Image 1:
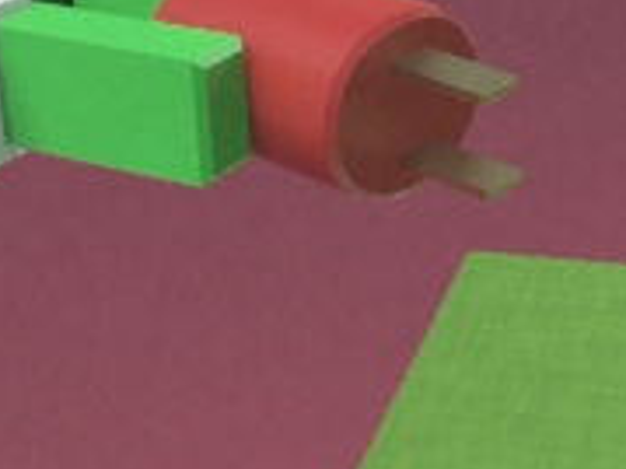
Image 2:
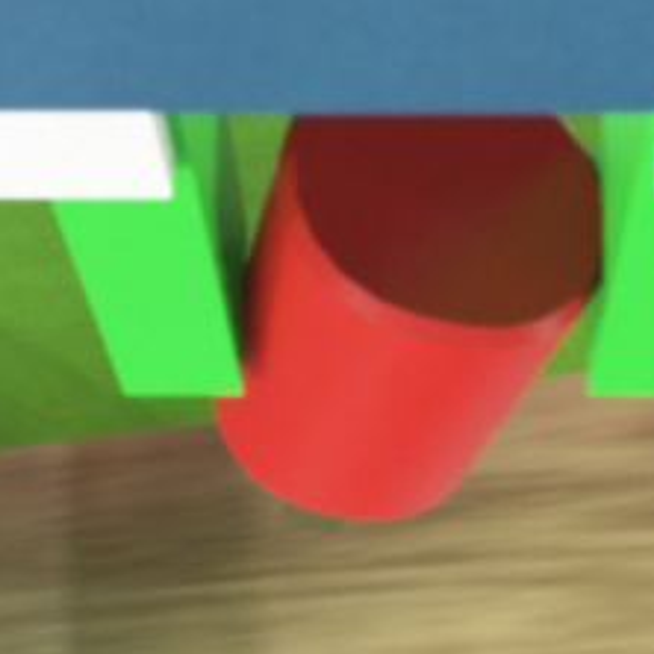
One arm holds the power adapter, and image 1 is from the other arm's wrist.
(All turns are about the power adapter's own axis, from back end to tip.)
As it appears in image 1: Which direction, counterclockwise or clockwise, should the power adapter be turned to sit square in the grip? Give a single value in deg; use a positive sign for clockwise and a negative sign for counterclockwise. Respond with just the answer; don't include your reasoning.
5
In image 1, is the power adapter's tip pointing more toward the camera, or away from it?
Toward
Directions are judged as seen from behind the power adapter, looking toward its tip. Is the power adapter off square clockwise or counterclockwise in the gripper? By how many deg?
5° clockwise
